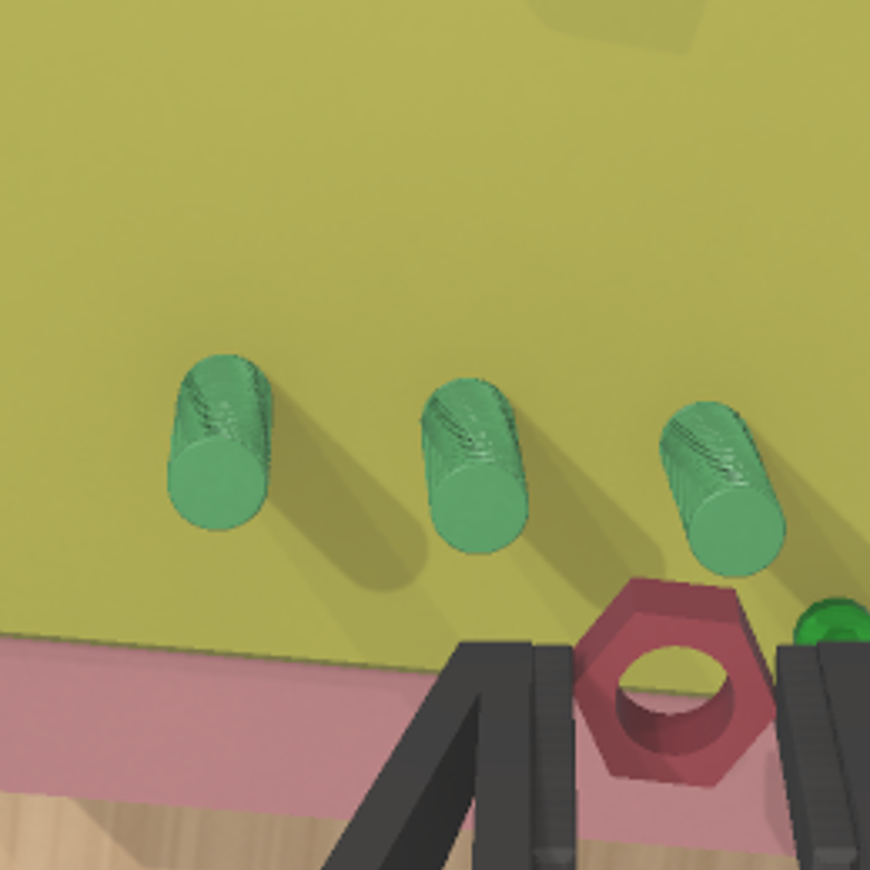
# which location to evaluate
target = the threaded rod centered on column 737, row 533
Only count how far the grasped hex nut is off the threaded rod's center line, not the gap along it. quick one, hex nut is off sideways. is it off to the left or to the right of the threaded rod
to the left

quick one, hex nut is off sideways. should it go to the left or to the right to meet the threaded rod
to the right

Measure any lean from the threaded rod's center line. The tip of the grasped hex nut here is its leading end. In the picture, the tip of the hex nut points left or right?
right

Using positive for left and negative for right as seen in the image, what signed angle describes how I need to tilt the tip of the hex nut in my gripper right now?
4.0°
